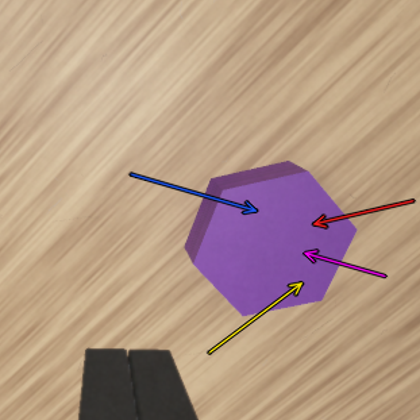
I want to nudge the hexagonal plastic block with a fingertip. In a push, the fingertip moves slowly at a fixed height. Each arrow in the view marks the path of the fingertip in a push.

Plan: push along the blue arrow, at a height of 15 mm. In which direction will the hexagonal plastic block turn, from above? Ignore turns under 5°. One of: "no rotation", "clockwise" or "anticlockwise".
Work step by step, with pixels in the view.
The push goes from (131, 174) to (255, 210).
In the view, it goes mostly right.
The center of mass is at (265, 238). Projected to the push's height, it's at (269, 242).
The push's line passes above the center of mass.
Pushing right, above the center of mass, turns it clockwise.
Answer: clockwise
